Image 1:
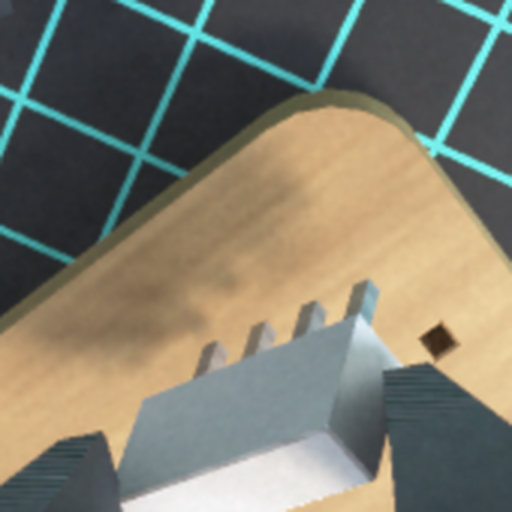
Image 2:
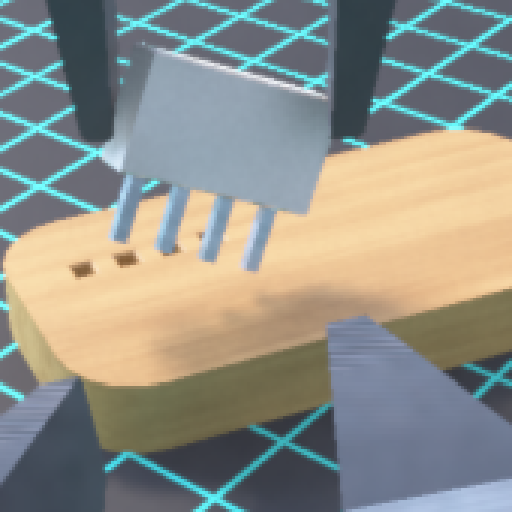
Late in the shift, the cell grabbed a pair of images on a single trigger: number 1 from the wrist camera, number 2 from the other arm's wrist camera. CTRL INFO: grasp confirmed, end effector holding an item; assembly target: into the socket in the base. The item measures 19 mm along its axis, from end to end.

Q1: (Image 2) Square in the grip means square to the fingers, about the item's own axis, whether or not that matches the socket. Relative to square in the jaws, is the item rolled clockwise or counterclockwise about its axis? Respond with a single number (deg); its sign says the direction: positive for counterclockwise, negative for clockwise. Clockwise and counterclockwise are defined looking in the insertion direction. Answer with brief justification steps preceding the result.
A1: Across its leading end, its midline runs from [110, 239] to [254, 271]
Square in the fingers, that would run from [106, 232] to [261, 278]
So it's rolled about 24° counterclockwise
Answer: 24
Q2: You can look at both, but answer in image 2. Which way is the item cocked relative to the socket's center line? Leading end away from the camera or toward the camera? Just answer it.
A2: toward
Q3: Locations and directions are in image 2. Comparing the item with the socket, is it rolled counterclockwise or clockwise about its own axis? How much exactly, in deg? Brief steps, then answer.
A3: Across its leading end, its midline runs from [110, 239] to [254, 271]
Matched to the socket, that would run from [112, 240] to [252, 269]
So it's rolled about 4° clockwise
Answer: clockwise, 4°
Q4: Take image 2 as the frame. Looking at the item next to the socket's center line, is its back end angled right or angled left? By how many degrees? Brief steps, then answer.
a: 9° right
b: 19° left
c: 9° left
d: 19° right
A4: Leading end at [184, 255]
10 mm back along its center line: [212, 162]
If it were straight, that would be at [181, 170]
The difference has a component of 31.9 px right
At about 9.95 px/mm, that's 31.9 / 9.95 = 3.2 mm
Its back end leans asin(3.2 / 10) = 19° that way, so its leading end points left
Answer: d
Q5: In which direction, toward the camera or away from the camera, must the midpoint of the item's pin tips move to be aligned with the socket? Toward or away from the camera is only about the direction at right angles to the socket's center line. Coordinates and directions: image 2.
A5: away
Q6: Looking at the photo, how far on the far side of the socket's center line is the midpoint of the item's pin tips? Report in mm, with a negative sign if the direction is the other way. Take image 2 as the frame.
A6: -9.7
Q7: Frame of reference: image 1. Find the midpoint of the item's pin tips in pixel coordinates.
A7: [289, 319]
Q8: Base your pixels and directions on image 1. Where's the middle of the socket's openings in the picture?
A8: [363, 393]
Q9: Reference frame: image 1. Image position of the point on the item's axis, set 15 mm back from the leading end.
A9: [247, 453]
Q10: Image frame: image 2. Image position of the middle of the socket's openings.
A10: [149, 253]
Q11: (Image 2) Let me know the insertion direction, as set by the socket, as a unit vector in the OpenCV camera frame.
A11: [0.05, 0.78, 0.62]
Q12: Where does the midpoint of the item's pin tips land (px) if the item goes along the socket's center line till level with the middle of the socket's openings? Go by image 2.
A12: [185, 300]
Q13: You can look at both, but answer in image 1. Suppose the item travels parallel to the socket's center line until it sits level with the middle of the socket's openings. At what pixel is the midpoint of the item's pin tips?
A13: [289, 299]
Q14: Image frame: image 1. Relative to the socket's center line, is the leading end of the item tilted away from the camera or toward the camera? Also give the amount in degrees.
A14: toward, 25°
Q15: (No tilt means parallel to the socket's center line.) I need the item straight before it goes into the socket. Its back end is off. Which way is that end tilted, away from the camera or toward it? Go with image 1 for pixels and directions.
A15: Away from the camera.
